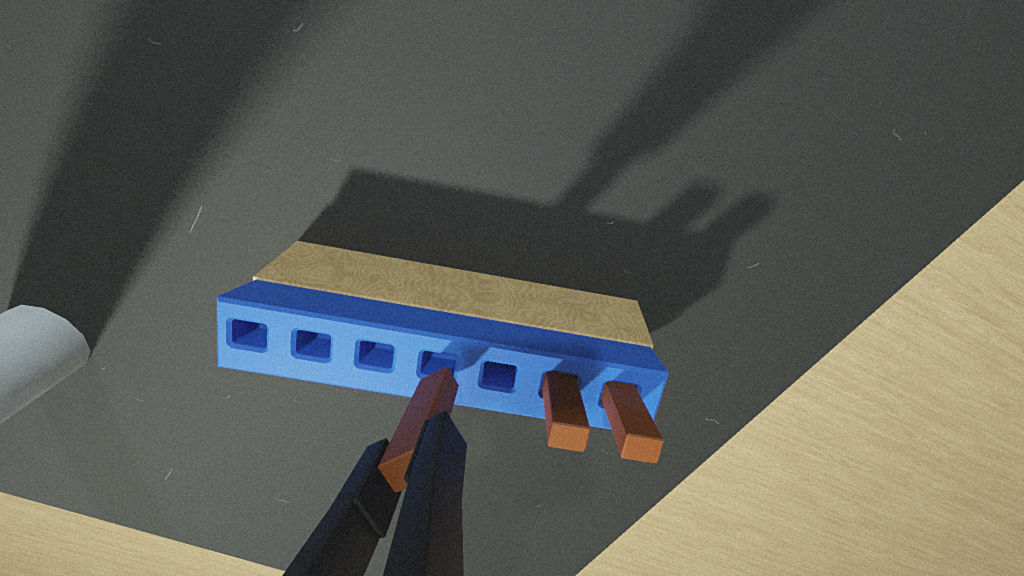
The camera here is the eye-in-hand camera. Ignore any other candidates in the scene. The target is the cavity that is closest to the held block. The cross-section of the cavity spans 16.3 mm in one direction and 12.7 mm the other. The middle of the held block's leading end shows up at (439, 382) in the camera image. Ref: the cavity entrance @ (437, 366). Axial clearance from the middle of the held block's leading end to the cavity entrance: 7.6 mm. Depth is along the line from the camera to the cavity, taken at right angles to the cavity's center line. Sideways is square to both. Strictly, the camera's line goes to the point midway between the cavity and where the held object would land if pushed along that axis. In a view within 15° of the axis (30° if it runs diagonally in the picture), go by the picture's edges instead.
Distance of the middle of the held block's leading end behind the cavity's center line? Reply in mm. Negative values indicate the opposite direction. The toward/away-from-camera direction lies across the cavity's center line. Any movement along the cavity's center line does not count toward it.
3
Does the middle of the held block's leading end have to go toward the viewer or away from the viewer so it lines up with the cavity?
toward
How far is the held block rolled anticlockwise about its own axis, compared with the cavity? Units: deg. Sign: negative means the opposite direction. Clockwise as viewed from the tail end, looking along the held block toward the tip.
37
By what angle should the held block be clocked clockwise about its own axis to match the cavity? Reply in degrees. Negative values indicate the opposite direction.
37
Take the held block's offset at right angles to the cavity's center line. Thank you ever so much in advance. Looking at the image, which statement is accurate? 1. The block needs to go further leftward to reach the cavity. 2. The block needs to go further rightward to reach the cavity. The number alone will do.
1
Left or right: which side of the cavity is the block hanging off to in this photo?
right
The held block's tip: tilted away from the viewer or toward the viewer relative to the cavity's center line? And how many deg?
2 degrees away
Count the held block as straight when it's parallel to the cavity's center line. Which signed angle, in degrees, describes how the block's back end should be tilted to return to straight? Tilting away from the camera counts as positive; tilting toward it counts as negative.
+2°
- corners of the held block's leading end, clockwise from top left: (420, 379), (447, 367), (458, 385), (432, 398)
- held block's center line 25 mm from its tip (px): (428, 411)
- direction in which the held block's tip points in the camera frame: [-0.01, -0.24, 0.97]
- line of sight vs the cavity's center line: 29 degrees
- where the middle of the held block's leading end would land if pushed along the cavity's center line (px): (442, 375)
